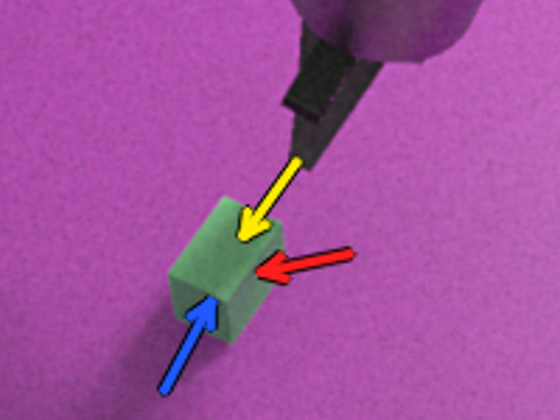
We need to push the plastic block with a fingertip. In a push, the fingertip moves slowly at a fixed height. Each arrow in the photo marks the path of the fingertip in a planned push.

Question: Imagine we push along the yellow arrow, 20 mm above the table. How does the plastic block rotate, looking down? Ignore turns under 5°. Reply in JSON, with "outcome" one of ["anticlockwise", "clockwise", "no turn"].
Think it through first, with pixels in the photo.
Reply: The push goes from (296, 161) to (243, 235).
In the photo, it goes mostly down.
The center of mass is at (228, 270). Projected to the push's height, it's at (226, 259).
The push's line passes through the center of mass.
Pushing down, through the center of mass, slides it with almost no turn.
Answer: {"outcome": "no turn"}
